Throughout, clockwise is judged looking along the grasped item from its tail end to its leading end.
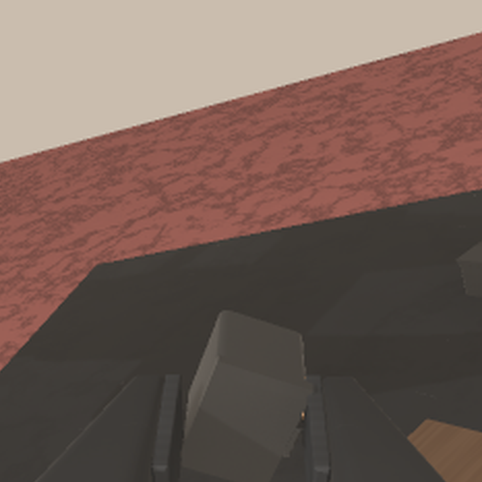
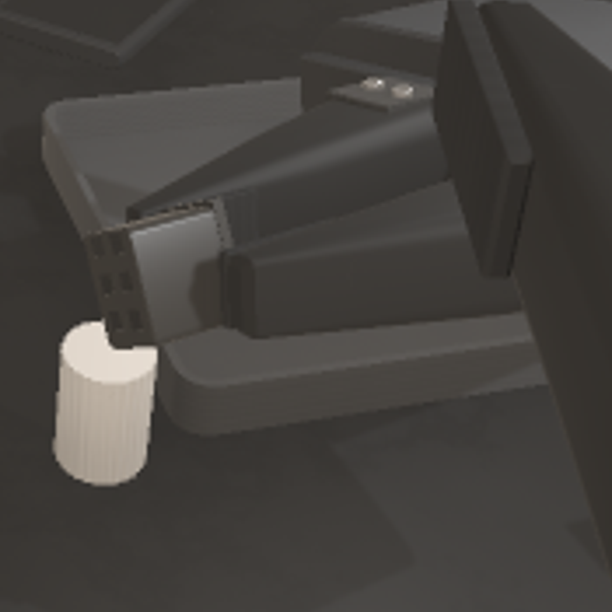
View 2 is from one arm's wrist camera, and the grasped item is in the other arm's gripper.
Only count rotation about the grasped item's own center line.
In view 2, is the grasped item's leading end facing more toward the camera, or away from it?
Toward

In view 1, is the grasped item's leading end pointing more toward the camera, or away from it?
Away

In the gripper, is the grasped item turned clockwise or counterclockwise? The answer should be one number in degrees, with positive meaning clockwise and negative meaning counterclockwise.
+20.0
